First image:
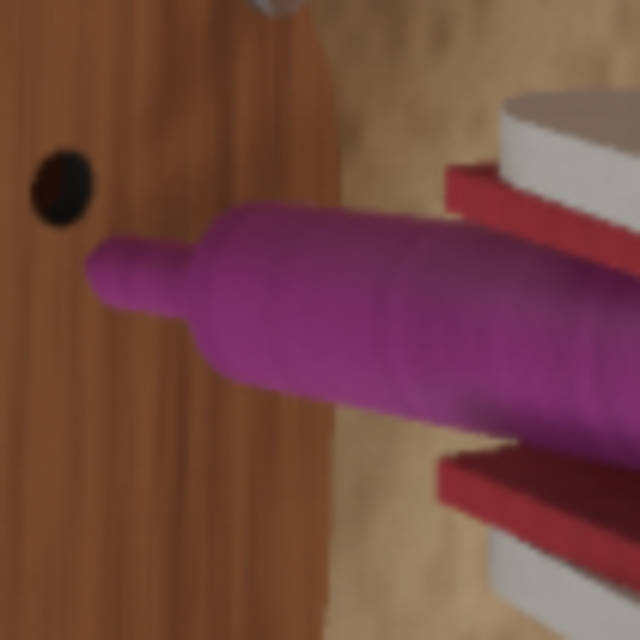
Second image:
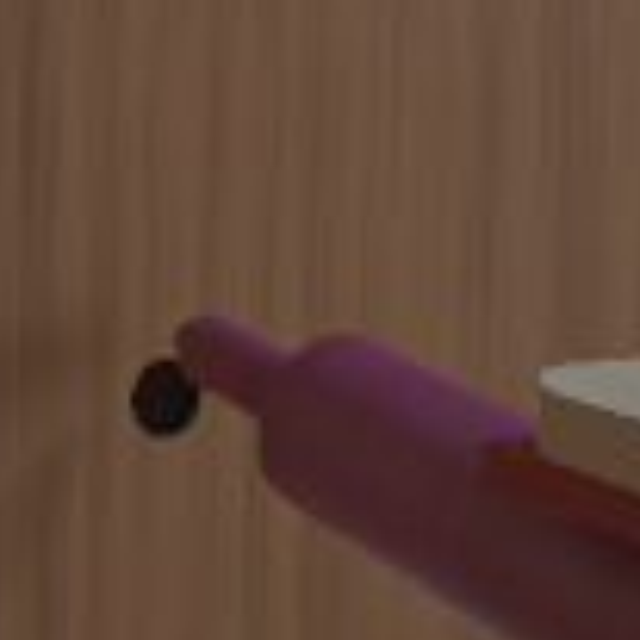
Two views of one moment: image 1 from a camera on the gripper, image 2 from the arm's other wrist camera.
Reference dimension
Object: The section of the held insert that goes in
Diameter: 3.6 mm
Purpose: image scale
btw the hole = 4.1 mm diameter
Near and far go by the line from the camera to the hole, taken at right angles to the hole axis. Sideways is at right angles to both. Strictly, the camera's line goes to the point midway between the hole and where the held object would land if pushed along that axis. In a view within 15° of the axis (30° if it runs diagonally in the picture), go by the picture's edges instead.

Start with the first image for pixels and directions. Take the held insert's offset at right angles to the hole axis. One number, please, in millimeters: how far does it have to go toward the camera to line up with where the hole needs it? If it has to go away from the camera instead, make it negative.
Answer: +1.6 mm
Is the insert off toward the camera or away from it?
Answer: away
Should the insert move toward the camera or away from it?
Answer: toward
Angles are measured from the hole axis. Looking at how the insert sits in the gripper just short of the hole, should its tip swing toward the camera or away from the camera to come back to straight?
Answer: Its tip should swing 3° toward the camera.
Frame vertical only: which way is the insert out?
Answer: Toward the bottom
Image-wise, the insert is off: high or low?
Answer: Low
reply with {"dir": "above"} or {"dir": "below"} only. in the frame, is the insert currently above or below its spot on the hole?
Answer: {"dir": "below"}
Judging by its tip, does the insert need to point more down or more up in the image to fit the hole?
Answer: up
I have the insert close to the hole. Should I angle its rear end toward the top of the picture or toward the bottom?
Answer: Bottom
